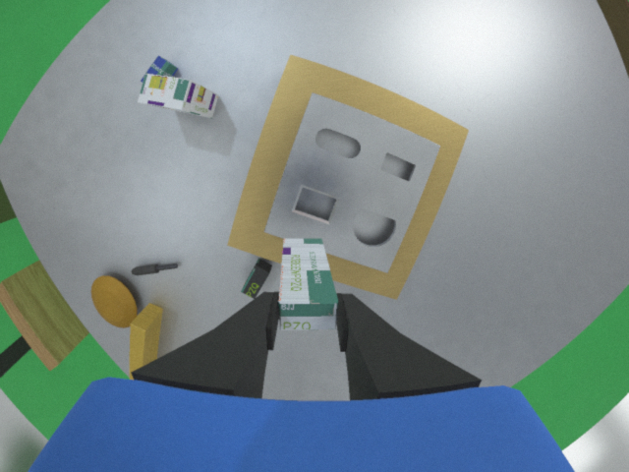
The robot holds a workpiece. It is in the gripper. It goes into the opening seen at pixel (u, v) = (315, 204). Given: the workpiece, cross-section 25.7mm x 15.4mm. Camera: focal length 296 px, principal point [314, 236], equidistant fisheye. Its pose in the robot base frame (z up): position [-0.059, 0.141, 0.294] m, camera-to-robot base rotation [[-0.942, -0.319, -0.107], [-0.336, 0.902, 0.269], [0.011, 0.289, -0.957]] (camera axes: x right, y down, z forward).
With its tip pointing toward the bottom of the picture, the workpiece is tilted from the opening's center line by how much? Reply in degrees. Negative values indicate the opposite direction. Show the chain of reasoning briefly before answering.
Tip at [302, 248]
50 mm back along its center line: [305, 283]
If it were straight, that would be at [300, 279]
The difference has a component of 4.0 px toward the bottom of the picture
At about 1.7 px/mm, that's 4.0 / 1.7 = 2.4 mm
Its tail end leans asin(2.4 / 50) = 3° that way, so its tip points toward the top of the picture
Answer: -3
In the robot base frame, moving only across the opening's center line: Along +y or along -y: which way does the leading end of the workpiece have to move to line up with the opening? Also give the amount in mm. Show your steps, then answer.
Move right ≈ 9.7 mm, along [-0.94, -0.34, 0.00]
Move toward the bottom of the picture ≈ -19.5 mm, along [-0.34, 0.94, 0.00]
y: 9.7 × -0.34 + -19.5 × 0.94 = -21.6 mm
Answer: -y, 21.6 mm
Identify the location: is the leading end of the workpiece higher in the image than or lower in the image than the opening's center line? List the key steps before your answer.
Tip at [302, 248], opening at [315, 204]
Gap along the axis ≈ 57.3 mm
Pushed straight in, it lands at [304, 226]
Its miss has a component of 22.1 px toward the bottom of the picture
Scale that way ≈ 1.13 px/mm
Offset = 22.1 / 1.13 = 19.6 mm
Answer: Lower
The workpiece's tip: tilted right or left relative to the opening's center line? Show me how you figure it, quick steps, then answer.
Tip at [302, 248]
50 mm back along its center line: [305, 283]
If it were straight, that would be at [300, 279]
The difference has a component of 5.3 px right
At about 1.89 px/mm, that's 5.3 / 1.89 = 2.8 mm
Its tail end leans asin(2.8 / 50) = 3° that way, so its tip points left
Answer: Left
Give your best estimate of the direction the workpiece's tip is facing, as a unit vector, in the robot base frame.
[0.07, -0.03, -1.00]
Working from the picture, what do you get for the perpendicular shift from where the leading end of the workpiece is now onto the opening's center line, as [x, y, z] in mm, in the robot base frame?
[-2.6, -21.7, 0.0]
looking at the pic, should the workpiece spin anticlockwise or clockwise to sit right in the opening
clockwise
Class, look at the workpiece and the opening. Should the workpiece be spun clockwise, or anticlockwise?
clockwise
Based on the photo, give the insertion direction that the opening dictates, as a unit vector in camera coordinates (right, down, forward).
[-0.01, -0.29, 0.96]
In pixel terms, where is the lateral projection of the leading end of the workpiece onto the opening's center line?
[316, 220]
